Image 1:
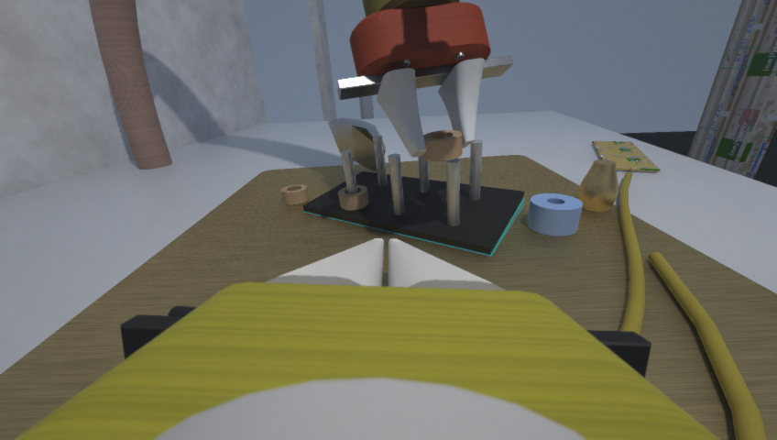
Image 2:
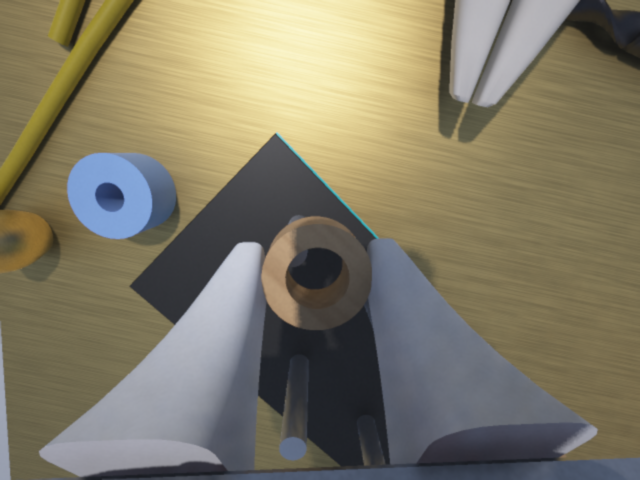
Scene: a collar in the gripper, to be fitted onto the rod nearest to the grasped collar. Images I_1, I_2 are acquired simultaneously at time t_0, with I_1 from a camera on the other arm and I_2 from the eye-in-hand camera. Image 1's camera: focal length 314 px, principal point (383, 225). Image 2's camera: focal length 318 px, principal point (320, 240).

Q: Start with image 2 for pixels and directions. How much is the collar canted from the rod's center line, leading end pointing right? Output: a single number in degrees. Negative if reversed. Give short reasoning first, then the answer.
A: Leading end at (315, 263)
10 mm back along its center line: (317, 275)
If it were straight, that would be at (315, 275)
The difference has a component of 1.5 px right
At about 4.23 px/mm, that's 1.5 / 4.23 = 0.4 mm
Its rear end leans asin(0.4 / 10) = 2° that way, so its leading end points left
Answer: -2

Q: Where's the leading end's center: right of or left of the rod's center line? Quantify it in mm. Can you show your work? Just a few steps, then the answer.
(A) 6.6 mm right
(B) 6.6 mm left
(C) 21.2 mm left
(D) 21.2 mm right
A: Leading end at (315, 263), rod at (291, 252)
Gap along the axis ≈ 4.3 mm
Pushed straight on, it lands at (315, 259)
Its miss has a component of 23.5 px right
Scale that way ≈ 3.58 px/mm
Offset = 23.5 / 3.58 = 6.6 mm
Answer: A

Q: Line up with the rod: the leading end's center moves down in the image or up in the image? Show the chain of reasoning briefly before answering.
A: Leading end at (315, 263), rod at (291, 252)
Gap along the axis ≈ 4.3 mm
Pushed straight on, it lands at (315, 259)
Its miss has a component of 7.3 px down in the image
Scale that way ≈ 3.46 px/mm
Offset = 7.3 / 3.46 = 2.1 mm
Answer: Up
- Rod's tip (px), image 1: (453, 160)
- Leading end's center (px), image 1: (442, 154)
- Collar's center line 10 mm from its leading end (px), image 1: (441, 139)
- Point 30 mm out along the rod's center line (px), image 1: (453, 113)
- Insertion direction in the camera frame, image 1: [0.11, 0.87, 0.49]
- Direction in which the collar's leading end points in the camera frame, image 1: [0.15, 0.86, 0.49]
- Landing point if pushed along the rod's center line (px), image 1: (442, 161)

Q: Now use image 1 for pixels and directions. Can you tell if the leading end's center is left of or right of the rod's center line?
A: Left
